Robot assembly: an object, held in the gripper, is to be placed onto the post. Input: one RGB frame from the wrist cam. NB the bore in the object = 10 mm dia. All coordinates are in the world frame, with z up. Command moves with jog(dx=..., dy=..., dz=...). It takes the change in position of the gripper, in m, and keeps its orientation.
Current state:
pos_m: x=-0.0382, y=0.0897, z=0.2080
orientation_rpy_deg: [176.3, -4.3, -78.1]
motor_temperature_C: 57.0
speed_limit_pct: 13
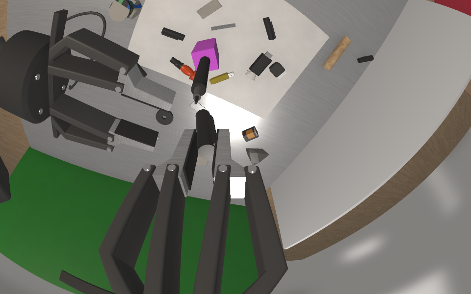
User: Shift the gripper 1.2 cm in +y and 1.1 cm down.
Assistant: jog(dx=0.0000, dy=0.0120, dz=-0.0110)
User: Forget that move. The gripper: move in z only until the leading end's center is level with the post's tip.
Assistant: jog(dx=0.0000, dy=0.0000, dz=-0.0156)
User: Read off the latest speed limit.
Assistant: 13%
